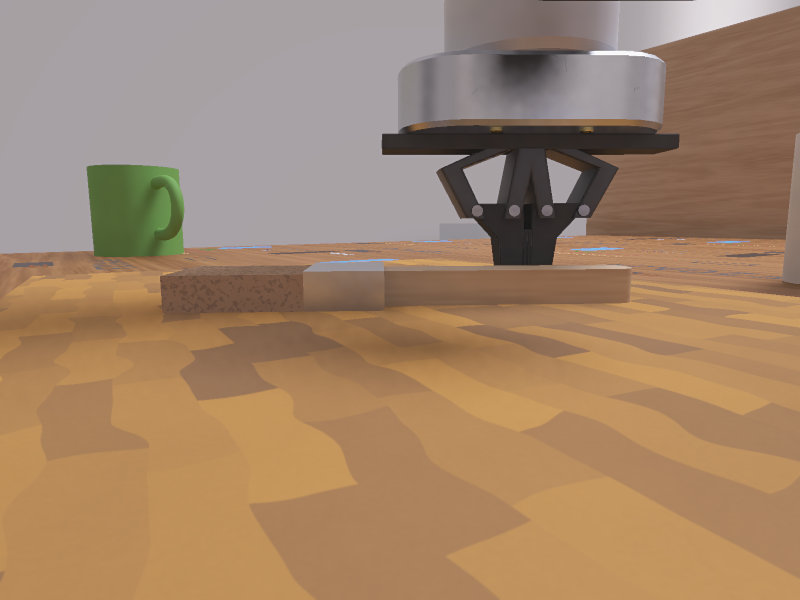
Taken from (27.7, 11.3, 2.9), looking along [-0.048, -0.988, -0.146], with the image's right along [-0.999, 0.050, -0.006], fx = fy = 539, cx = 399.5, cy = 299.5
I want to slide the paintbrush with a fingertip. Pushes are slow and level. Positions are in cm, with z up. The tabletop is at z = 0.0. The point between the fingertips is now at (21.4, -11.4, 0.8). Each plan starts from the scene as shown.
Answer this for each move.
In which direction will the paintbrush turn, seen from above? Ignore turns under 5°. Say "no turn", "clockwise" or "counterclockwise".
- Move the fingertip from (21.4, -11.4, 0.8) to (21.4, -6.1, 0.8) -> clockwise
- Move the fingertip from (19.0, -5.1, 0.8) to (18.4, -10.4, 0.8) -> counterclockwise
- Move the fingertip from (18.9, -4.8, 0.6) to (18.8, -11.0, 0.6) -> counterclockwise
